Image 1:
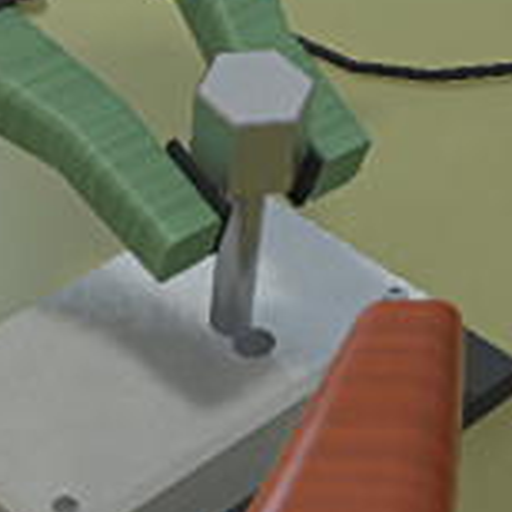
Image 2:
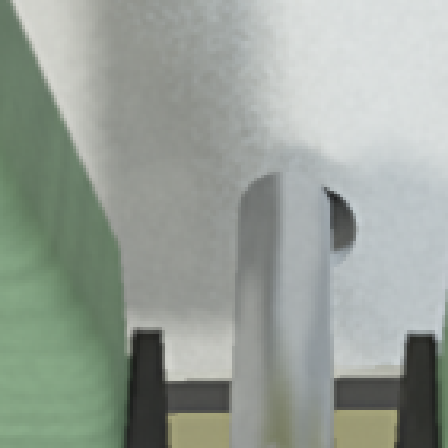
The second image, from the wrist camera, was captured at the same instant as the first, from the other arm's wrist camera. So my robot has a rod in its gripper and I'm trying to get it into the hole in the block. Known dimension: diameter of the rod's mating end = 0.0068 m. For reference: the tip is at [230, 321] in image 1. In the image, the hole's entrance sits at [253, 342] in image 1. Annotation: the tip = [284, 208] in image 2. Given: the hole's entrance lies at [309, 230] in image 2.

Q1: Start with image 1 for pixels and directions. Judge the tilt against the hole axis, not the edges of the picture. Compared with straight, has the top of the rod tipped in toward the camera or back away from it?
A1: It has tipped 10 degrees in toward the camera.
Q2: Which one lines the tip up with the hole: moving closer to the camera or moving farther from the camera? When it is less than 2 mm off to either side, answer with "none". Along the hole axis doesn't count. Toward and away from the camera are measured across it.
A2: none
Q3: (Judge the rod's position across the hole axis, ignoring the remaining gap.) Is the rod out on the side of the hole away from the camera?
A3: Yes
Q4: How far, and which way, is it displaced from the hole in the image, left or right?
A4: 3 mm left
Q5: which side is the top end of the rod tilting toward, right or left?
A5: right
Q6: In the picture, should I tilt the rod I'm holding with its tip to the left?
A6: No
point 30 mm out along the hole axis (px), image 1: [242, 190]
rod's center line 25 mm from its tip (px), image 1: [241, 212]
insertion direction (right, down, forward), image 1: [-0.04, 0.76, 0.65]
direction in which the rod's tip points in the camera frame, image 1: [-0.19, 0.64, 0.74]
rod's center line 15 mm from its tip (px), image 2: [282, 332]
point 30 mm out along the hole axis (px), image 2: [310, 414]
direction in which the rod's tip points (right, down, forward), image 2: [0.03, -0.70, 0.71]
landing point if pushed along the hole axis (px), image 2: [285, 190]
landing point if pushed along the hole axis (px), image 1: [231, 338]
